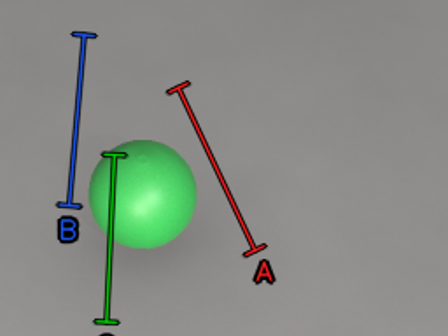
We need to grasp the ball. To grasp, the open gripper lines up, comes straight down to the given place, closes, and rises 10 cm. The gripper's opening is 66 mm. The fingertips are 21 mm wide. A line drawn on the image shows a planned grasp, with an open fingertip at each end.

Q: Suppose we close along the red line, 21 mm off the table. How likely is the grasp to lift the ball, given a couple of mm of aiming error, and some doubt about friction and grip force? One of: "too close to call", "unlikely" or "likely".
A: unlikely
